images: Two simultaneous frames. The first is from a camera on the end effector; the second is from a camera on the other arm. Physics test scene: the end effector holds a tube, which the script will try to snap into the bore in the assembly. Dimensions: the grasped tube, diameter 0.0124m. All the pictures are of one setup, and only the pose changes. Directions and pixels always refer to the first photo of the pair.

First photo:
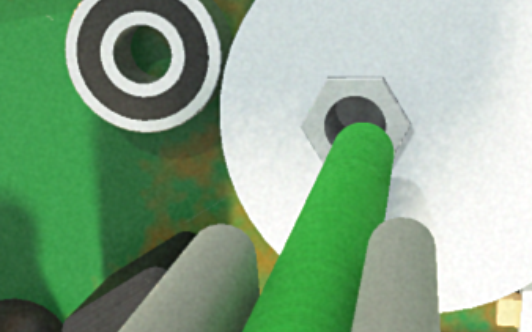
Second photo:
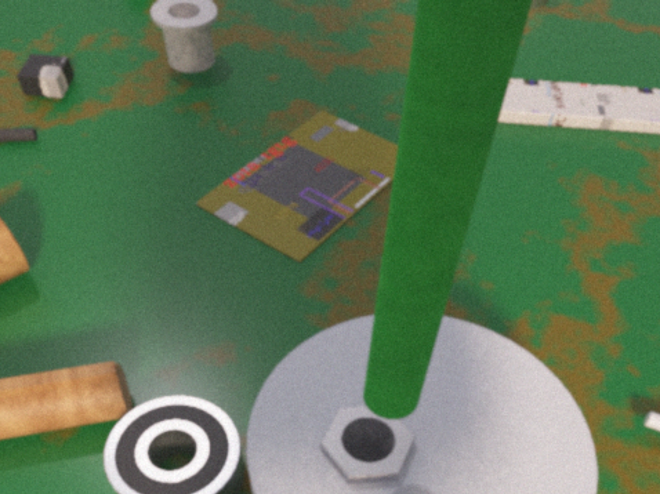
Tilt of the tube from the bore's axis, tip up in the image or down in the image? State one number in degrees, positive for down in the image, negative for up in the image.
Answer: 0
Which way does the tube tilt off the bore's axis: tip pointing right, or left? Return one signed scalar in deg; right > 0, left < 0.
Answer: 0
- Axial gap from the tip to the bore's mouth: 19.3 mm

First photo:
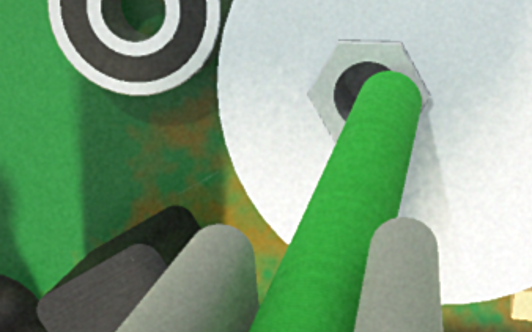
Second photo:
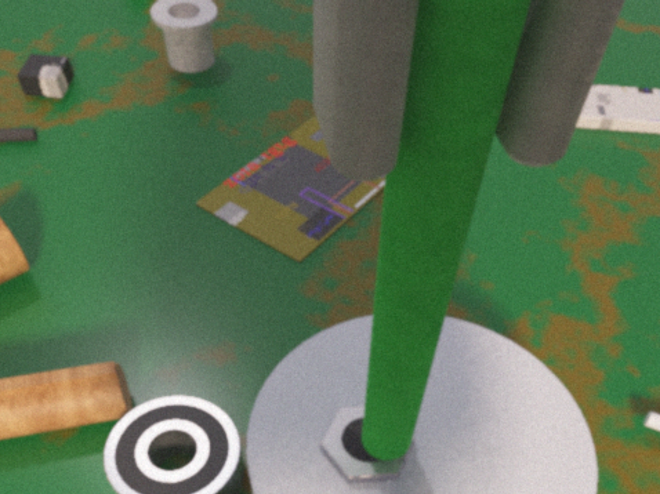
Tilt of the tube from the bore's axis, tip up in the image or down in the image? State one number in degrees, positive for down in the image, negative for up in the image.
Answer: -6
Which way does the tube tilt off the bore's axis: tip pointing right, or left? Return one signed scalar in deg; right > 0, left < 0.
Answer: +3
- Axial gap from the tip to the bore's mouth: 1.4 mm

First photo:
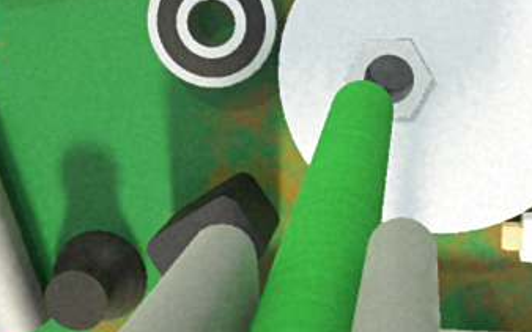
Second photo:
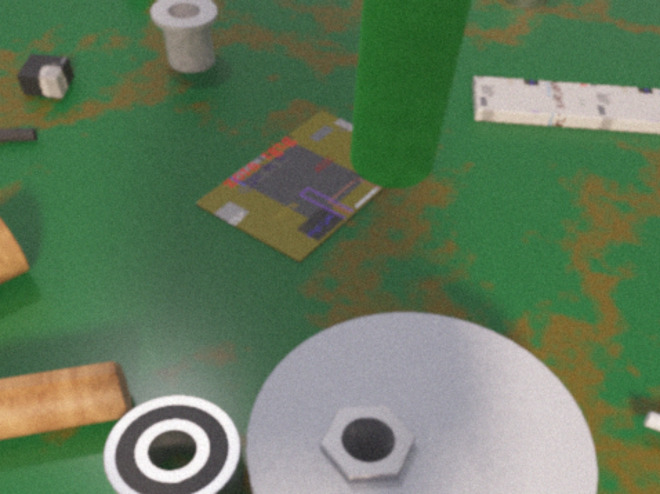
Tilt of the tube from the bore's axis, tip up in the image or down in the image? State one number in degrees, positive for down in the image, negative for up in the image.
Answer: -5
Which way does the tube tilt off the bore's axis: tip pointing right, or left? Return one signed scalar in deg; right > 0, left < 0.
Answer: 0
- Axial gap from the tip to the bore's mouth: 69.3 mm

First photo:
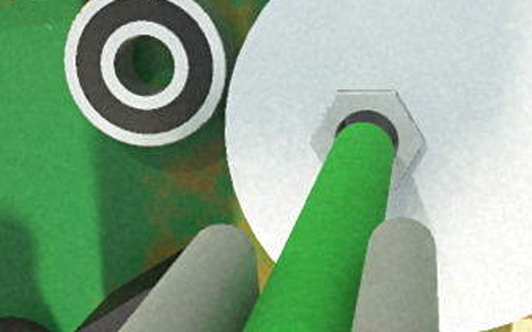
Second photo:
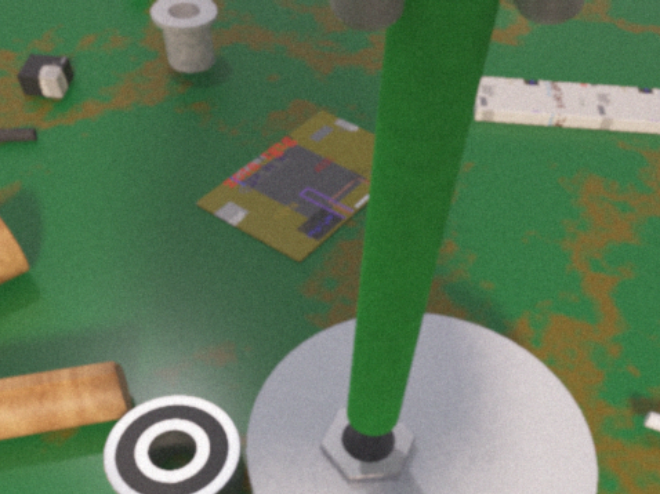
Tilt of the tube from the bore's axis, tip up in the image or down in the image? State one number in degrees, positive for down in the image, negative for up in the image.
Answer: 0
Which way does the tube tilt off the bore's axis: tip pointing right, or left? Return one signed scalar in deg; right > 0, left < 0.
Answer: 0
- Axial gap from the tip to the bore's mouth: 10.9 mm

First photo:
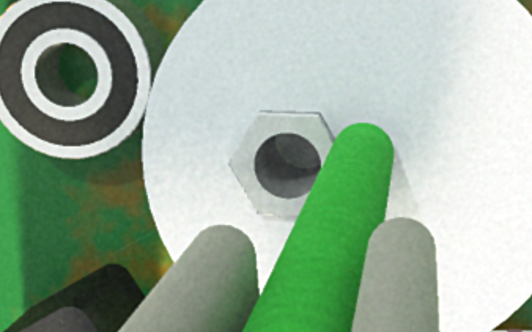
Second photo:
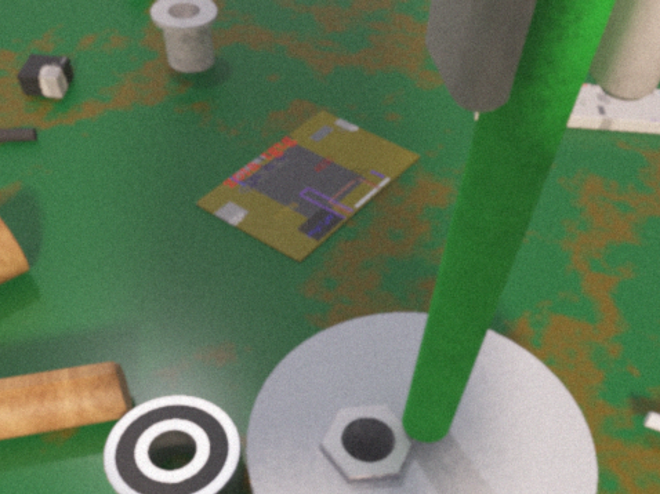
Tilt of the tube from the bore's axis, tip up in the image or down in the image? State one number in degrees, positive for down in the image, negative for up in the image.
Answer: 0
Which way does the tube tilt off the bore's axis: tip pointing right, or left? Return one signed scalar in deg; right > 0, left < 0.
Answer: 0
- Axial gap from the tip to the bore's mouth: 0.9 mm

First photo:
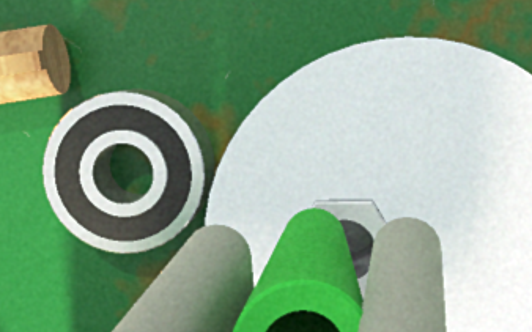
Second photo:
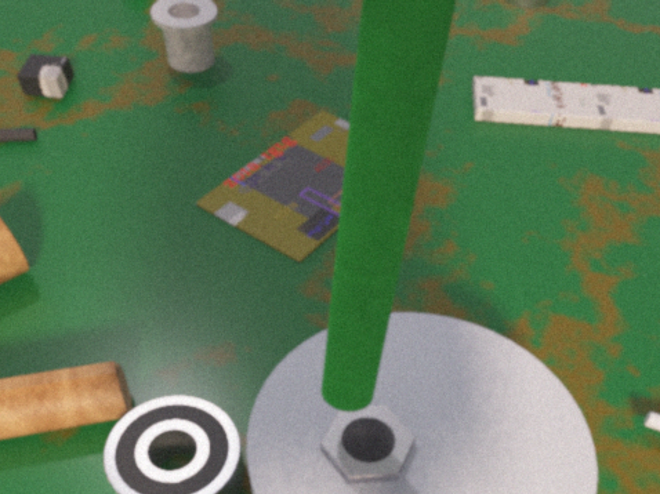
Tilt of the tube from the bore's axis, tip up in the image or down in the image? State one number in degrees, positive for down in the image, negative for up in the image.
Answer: +7
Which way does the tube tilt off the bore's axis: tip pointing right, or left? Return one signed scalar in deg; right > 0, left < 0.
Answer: -4
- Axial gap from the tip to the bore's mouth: 12.3 mm
